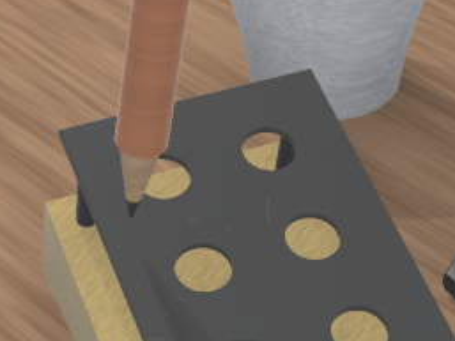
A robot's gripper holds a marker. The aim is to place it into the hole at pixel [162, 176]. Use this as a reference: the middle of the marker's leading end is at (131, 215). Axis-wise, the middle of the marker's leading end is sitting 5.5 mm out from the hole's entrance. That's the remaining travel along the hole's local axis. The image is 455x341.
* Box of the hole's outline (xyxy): [134, 154, 190, 198]
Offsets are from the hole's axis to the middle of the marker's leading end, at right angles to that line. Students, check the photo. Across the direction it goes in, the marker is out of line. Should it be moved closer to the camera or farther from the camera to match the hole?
Farther
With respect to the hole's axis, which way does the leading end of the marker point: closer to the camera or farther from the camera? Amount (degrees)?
11° closer
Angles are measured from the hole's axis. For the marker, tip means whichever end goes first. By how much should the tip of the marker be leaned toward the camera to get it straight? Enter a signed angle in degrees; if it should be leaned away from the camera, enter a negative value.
-11°
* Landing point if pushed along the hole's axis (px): (130, 229)
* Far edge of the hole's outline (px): (164, 154)
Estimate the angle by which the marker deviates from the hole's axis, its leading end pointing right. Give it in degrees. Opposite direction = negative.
-3
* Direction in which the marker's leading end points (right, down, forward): [-0.19, 0.77, 0.61]
